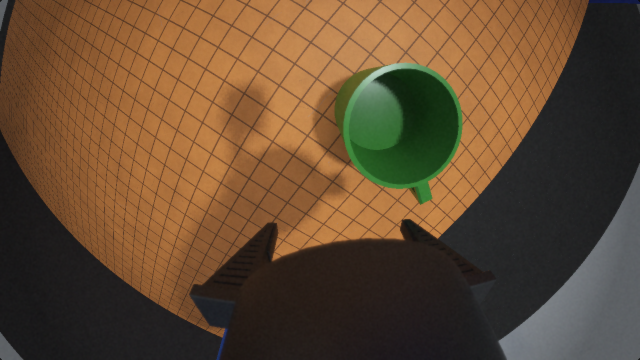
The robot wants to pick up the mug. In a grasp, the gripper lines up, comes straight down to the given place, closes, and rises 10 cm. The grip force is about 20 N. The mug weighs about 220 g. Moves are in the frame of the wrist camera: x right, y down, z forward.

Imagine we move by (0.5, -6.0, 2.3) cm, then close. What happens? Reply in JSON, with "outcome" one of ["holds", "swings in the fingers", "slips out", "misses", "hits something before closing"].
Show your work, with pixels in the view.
Open fingertips: (292, 124) and (394, 124)
Their height above the table: 7.8 cm
Way in: clear.
The fingers overlap it by 0.6 cm from their tips.
Width at the pads: 0.3 cm
Once gripped, the pads press on it head-on.
Weight: about 220 g
Center of mass: (390, 122), 4.4 cm horizontally from the middle of where it's gripped
The pads can hold that.
Answer: {"outcome": "holds"}

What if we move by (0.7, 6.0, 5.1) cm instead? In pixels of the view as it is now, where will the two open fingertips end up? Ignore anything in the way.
(300, 286) and (382, 283)

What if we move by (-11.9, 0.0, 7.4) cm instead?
(175, 205) and (234, 207)

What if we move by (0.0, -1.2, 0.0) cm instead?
(277, 205) and (401, 202)

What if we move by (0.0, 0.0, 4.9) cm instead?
(289, 214) and (378, 212)

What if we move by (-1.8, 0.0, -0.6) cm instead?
(242, 229) and (372, 228)

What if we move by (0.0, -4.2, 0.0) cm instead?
(277, 148) and (401, 147)

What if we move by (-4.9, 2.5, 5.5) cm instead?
(233, 241) and (313, 243)

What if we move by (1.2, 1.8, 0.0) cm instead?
(301, 260) and (418, 254)
